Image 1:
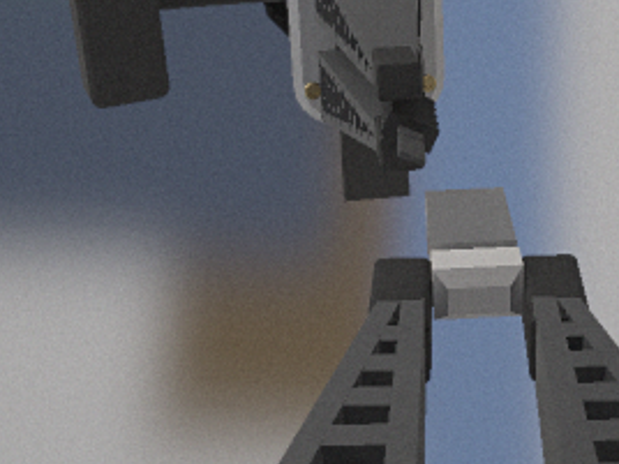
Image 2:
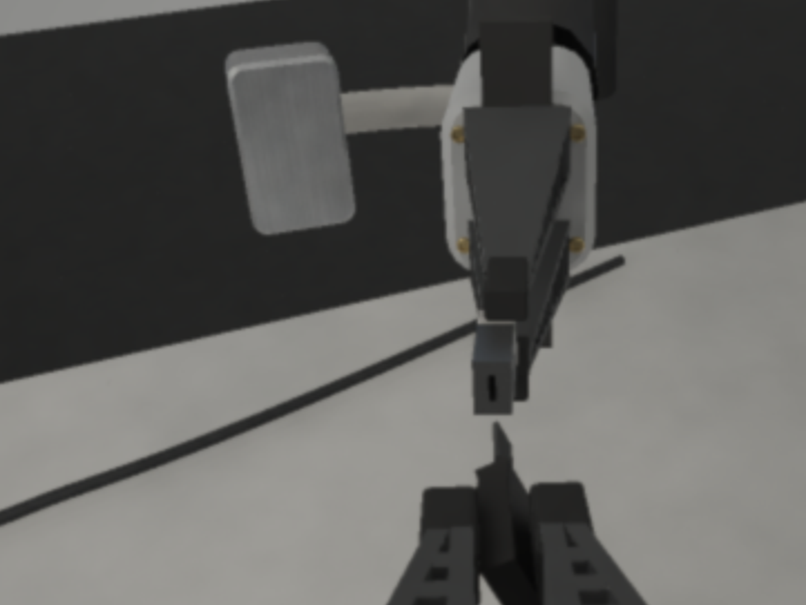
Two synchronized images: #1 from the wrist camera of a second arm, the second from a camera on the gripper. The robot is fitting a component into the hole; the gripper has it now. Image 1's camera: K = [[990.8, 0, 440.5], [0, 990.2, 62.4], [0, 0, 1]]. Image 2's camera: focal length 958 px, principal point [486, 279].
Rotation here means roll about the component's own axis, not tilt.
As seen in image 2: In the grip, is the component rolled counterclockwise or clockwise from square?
Counterclockwise
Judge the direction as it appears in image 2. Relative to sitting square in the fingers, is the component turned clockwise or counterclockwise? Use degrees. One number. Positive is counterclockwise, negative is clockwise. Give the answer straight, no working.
25
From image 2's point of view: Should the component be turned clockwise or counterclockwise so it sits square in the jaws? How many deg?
25 degrees clockwise
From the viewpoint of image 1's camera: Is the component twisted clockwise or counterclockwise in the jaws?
Clockwise
